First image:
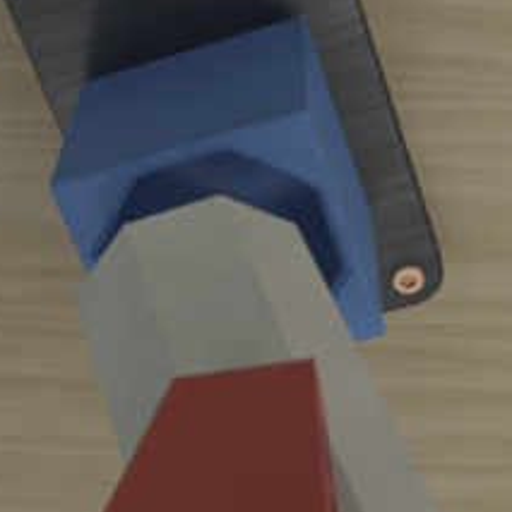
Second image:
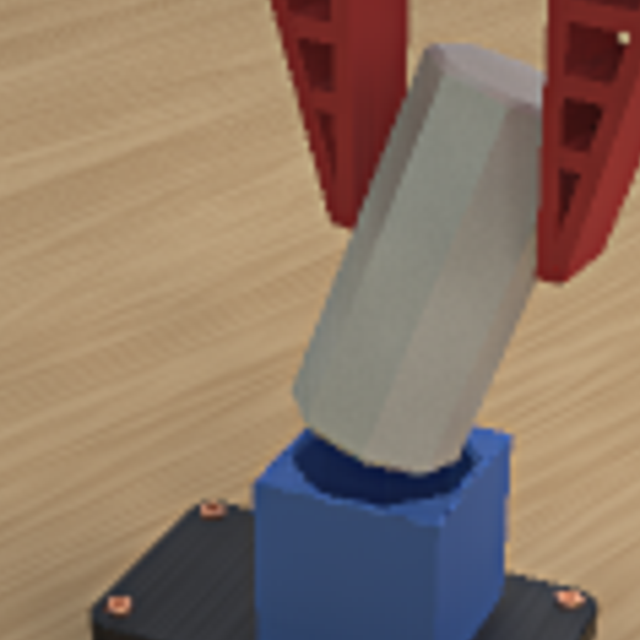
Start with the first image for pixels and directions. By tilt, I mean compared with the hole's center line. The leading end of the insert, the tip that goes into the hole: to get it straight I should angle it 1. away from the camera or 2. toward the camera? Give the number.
1
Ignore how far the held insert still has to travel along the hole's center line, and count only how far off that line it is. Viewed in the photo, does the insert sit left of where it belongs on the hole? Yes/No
Yes
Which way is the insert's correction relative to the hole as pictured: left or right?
Right
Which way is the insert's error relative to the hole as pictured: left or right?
Left
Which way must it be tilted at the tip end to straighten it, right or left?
right
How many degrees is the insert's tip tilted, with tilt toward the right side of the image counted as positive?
-19°
